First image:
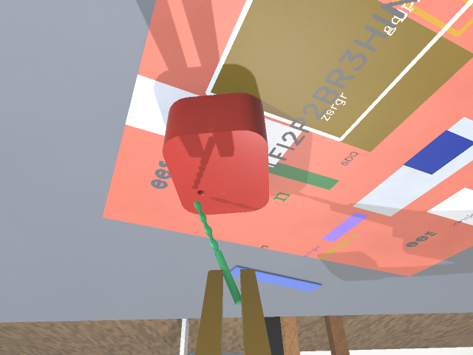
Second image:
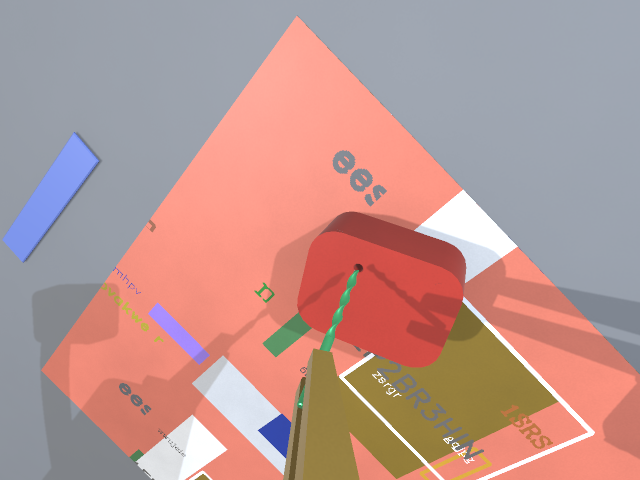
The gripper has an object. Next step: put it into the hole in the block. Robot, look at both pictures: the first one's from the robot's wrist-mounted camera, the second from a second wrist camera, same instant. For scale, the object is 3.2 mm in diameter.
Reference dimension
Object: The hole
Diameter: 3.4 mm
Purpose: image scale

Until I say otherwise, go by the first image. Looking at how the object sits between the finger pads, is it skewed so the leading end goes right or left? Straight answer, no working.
Left
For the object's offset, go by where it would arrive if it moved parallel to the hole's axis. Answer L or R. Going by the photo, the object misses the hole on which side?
L
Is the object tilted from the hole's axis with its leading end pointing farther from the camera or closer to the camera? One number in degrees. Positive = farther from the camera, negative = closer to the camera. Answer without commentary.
7.5
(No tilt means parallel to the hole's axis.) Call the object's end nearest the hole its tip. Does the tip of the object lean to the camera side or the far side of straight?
It leans to the far side, by 7.5°.
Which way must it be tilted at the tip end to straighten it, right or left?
right
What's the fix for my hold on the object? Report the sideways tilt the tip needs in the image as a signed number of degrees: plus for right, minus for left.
20.0°
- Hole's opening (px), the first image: [200, 192]
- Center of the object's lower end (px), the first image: [196, 202]
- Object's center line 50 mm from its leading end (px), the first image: [236, 296]
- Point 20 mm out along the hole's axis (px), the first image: [199, 228]
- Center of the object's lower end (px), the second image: [356, 271]
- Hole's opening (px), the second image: [358, 268]
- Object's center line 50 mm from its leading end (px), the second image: [305, 398]
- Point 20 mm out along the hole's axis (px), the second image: [342, 293]
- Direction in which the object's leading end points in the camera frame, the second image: [0.33, -0.66, 0.67]
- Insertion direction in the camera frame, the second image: [0.32, -0.36, 0.88]
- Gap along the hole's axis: 6 mm
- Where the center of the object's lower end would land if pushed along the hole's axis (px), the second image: [360, 264]
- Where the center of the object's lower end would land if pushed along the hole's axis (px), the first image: [197, 192]
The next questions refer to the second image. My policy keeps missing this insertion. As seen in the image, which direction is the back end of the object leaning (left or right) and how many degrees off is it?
Left, 2.0 degrees
